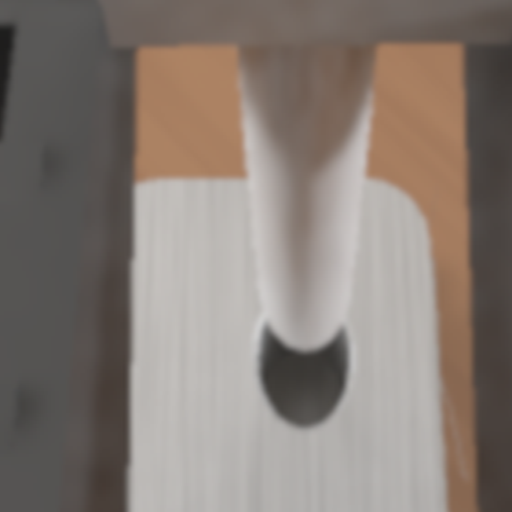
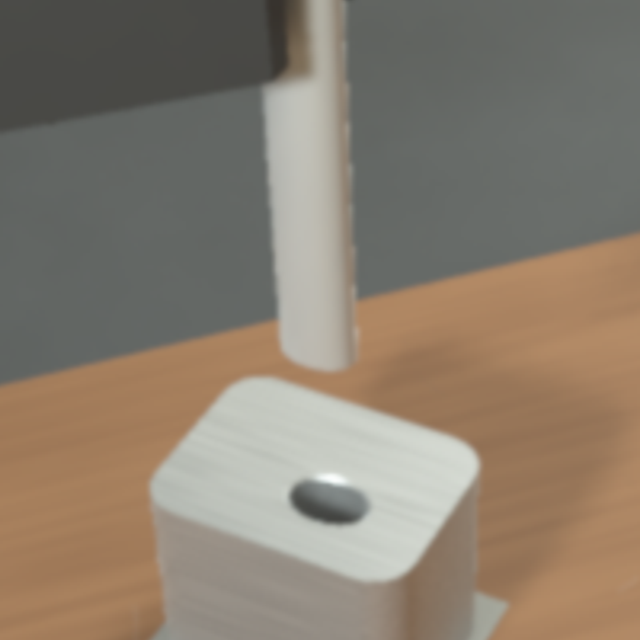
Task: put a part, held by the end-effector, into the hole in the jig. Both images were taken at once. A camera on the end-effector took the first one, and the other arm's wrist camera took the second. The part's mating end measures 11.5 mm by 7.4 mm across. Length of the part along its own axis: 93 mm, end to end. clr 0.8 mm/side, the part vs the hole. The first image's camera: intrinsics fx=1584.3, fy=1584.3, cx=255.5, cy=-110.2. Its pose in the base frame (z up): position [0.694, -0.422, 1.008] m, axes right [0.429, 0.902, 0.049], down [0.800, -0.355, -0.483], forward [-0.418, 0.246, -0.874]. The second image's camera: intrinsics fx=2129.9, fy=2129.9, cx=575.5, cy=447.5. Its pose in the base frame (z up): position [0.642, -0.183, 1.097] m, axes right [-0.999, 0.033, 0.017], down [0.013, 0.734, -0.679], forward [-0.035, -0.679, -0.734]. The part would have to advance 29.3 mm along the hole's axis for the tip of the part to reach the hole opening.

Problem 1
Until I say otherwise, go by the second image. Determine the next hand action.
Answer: It's lined up and straight, so push it straight in.
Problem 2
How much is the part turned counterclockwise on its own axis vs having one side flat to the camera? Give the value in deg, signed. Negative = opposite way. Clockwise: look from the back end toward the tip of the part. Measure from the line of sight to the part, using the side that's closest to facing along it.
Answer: -31
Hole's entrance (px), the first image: [303, 356]
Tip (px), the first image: [304, 277]
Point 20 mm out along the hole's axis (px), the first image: [304, 302]
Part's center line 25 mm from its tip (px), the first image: [305, 176]
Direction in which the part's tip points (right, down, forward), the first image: [0.03, 0.48, 0.88]
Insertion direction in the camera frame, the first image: [0.02, 0.48, 0.88]
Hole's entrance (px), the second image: [328, 500]
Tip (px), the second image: [319, 352]
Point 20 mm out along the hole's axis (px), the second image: [324, 402]
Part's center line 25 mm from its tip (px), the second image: [311, 210]
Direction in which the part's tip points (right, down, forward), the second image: [-0.04, 0.73, 0.68]
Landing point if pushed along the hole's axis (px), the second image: [326, 499]
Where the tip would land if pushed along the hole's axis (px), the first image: [304, 360]
